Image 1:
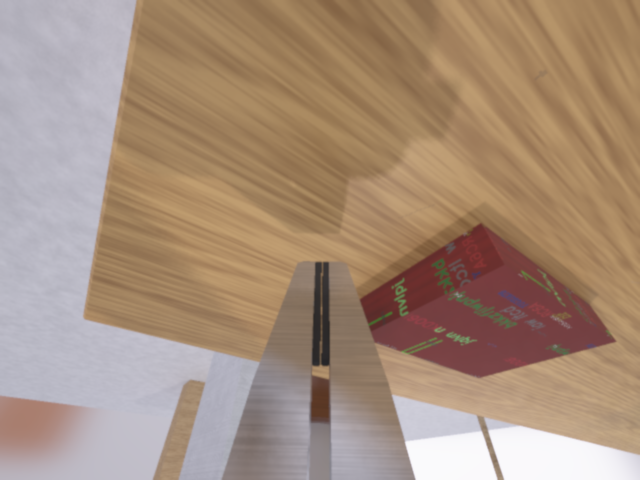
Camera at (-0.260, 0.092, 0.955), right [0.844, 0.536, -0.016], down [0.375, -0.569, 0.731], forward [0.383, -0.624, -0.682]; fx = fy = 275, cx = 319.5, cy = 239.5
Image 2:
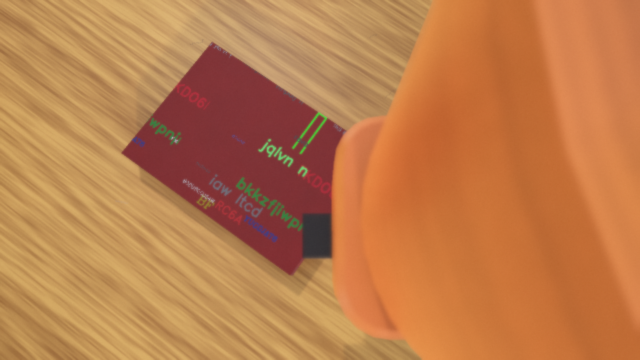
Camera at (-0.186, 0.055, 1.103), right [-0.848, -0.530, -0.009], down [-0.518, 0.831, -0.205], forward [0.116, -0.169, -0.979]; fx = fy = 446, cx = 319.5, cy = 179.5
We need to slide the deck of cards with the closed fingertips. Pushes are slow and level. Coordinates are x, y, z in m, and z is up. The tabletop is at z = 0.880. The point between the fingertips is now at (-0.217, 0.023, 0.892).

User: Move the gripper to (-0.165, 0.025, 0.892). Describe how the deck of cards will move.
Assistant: It slides along with almost no turn.

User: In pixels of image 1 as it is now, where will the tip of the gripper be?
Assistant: (423, 302)

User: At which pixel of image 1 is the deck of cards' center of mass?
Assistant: (479, 320)

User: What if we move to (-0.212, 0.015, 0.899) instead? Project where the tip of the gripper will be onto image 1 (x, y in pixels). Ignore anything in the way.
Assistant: (323, 293)

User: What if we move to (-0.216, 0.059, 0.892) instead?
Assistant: (389, 203)

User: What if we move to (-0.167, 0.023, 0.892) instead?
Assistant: (416, 302)
